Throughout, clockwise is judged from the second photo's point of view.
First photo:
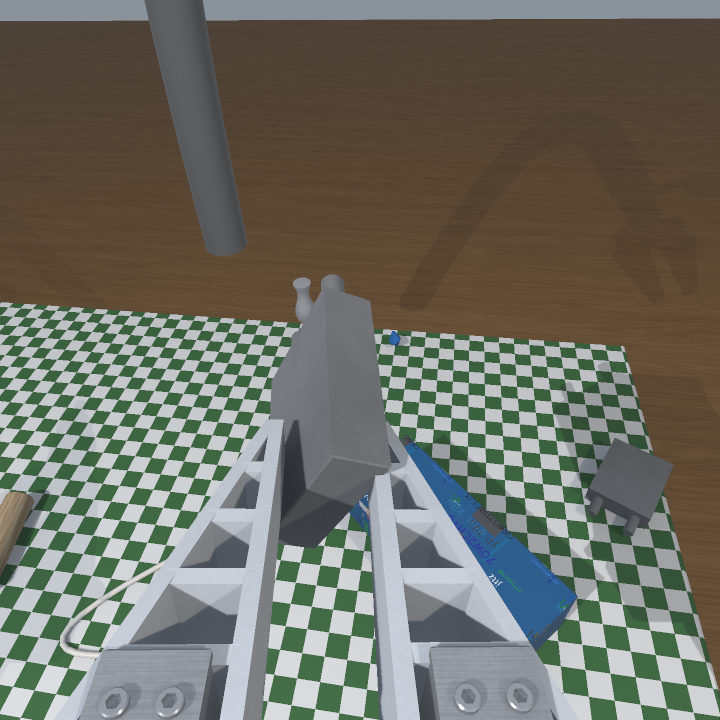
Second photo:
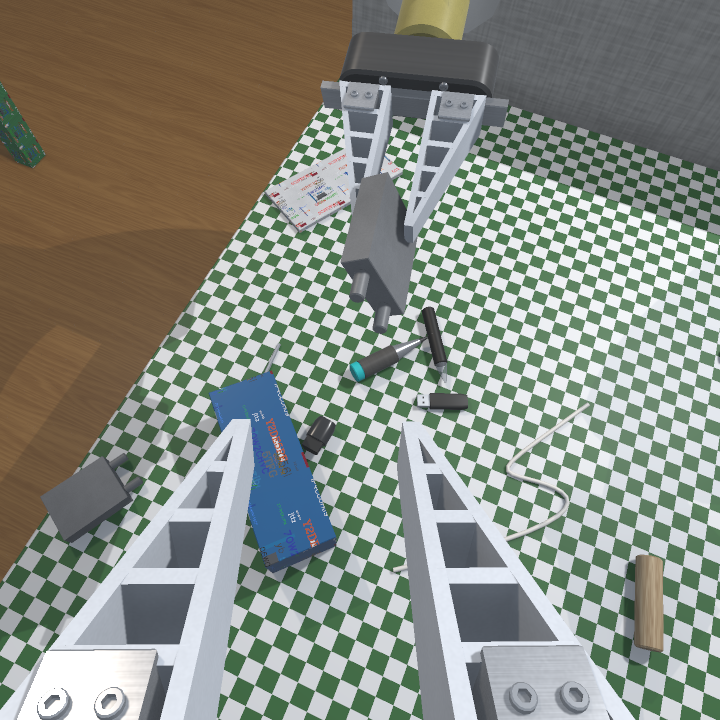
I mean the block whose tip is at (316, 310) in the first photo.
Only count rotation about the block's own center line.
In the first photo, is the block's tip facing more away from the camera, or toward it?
away

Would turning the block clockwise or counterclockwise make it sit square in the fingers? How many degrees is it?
clockwise, 22.7°
